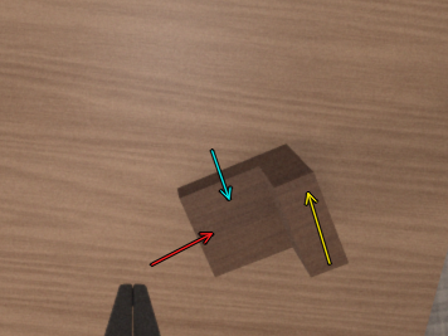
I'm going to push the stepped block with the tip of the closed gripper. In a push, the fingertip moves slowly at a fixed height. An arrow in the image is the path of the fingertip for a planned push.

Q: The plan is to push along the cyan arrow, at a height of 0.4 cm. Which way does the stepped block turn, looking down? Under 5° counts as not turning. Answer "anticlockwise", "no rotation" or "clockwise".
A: anticlockwise

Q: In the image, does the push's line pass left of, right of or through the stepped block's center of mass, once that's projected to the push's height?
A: Left of it

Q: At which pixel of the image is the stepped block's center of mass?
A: (269, 211)

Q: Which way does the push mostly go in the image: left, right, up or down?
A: down

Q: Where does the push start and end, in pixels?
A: From (212, 150) to (228, 198)
